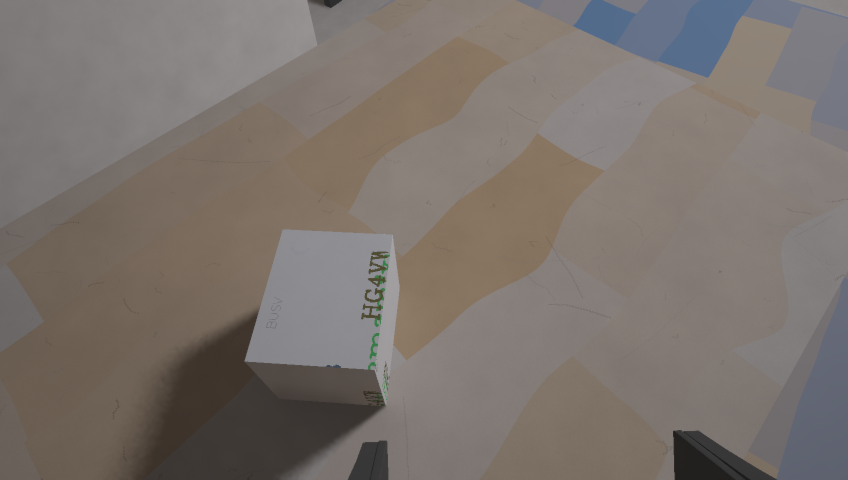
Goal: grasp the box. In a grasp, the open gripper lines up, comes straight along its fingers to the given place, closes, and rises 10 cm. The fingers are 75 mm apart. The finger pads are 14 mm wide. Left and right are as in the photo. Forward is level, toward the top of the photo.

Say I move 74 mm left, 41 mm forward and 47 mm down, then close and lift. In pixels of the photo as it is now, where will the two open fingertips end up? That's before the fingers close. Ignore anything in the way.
[216, 374] and [406, 367]

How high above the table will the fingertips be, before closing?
37 mm

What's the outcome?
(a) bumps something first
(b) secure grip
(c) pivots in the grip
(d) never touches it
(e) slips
b

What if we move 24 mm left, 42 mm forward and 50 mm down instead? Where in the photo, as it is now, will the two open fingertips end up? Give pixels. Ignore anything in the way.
[343, 372] and [531, 365]

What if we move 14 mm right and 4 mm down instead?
[442, 468] and [721, 458]
